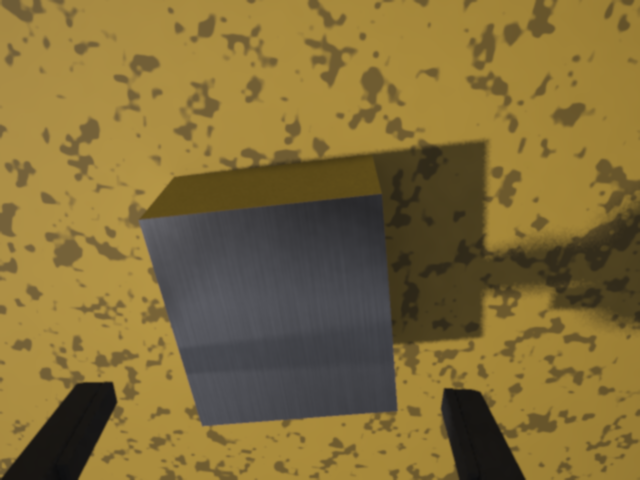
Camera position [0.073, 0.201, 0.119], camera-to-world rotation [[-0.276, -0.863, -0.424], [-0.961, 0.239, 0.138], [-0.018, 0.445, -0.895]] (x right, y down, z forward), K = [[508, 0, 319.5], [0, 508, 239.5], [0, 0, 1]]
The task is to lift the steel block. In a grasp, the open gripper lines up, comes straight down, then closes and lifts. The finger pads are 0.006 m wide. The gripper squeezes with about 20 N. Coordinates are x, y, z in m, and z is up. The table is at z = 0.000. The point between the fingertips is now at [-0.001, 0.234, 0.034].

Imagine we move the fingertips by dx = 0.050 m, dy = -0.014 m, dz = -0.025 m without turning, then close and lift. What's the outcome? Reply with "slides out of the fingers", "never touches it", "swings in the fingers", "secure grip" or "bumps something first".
never touches it

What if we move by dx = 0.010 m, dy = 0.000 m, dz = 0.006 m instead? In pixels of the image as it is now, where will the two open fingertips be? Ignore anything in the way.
[83, 377] and [439, 384]
